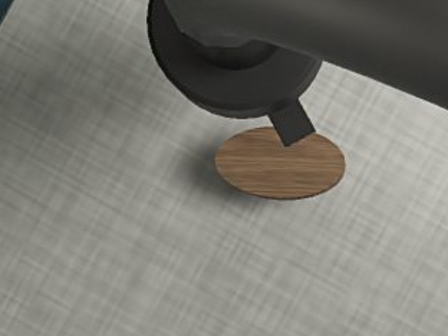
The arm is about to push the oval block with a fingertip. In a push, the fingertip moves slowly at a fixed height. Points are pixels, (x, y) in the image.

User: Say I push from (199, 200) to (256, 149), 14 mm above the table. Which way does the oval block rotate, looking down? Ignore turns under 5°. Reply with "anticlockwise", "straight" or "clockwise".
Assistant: clockwise
